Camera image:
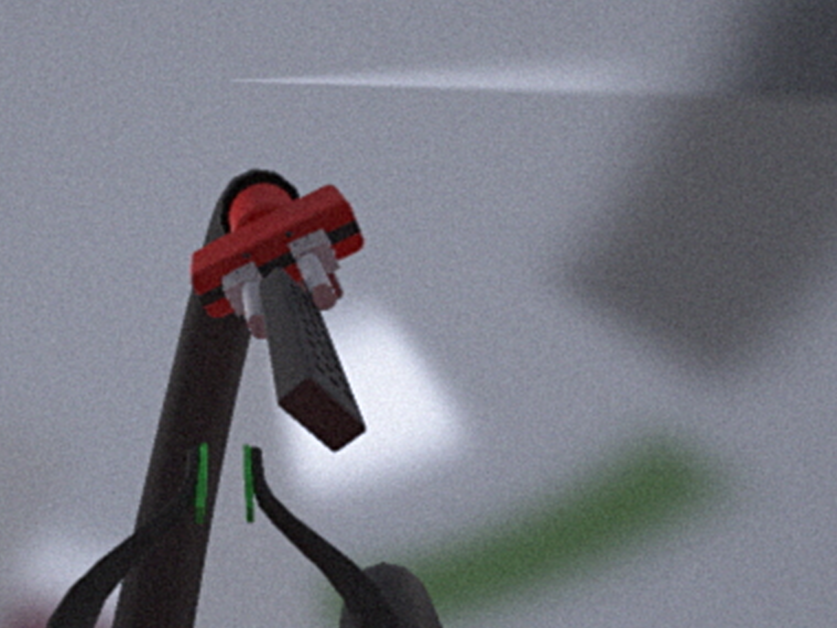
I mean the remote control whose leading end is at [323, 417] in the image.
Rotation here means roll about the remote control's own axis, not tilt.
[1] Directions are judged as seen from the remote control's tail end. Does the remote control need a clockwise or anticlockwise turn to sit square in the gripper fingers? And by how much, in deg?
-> anticlockwise, 17.8°
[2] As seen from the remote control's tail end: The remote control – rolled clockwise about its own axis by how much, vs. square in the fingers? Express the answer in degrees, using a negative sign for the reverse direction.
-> 17.8
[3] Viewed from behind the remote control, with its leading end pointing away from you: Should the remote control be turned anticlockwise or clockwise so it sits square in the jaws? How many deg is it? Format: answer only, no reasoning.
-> anticlockwise, 17.8°
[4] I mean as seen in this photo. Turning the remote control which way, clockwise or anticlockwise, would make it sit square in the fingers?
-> clockwise
